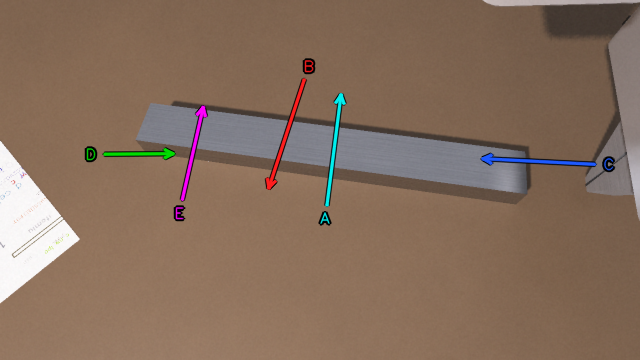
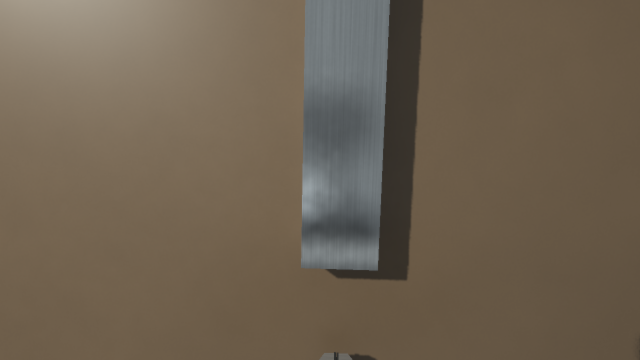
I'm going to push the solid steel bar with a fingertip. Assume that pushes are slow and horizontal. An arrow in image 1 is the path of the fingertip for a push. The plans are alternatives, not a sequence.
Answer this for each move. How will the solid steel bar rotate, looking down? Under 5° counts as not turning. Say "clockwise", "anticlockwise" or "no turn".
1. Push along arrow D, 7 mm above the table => no turn
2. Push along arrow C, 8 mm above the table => no turn
